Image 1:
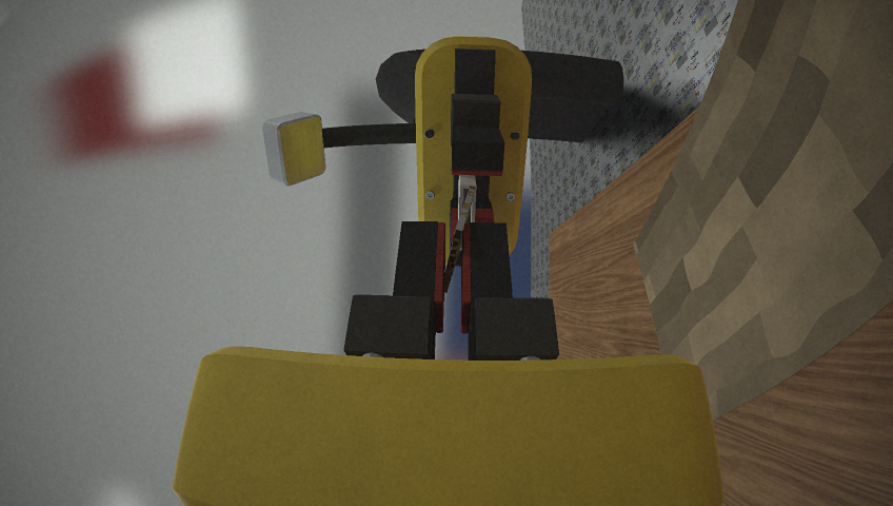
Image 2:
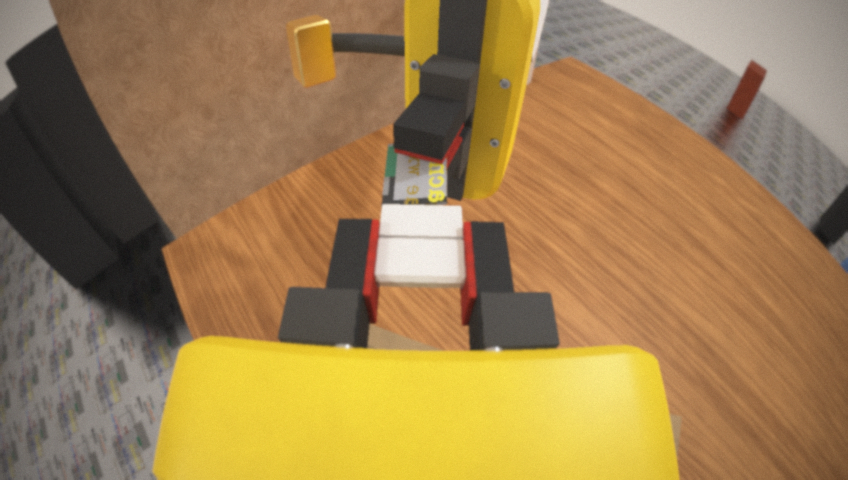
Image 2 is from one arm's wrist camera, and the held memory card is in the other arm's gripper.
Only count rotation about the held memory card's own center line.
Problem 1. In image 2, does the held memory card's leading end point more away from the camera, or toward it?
toward
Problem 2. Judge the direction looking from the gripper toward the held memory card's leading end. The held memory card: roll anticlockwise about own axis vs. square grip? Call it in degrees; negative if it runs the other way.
-10.5
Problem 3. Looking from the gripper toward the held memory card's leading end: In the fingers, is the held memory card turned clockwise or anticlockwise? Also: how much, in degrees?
clockwise, 10.5°
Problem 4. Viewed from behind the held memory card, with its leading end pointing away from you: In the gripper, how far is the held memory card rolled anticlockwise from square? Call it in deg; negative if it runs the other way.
-10.5
